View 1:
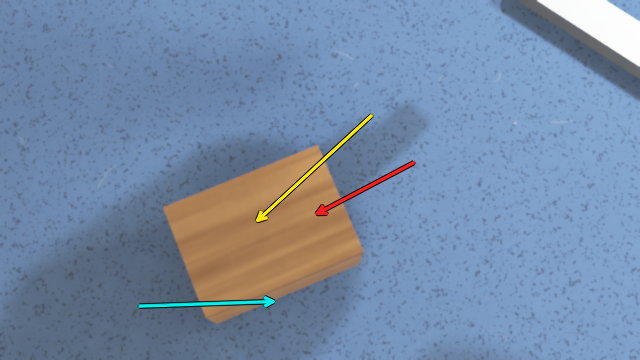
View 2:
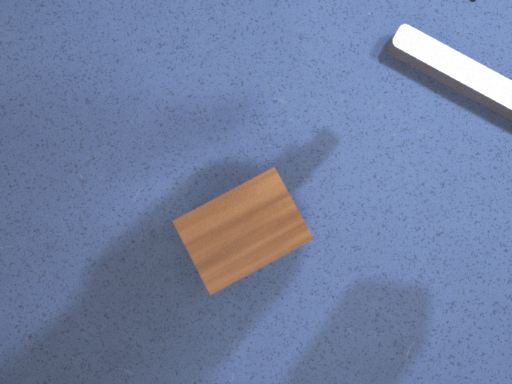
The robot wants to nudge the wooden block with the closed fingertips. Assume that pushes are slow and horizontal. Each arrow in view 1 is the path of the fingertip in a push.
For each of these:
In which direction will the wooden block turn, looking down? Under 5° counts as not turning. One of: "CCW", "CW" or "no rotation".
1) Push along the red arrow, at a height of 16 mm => no rotation
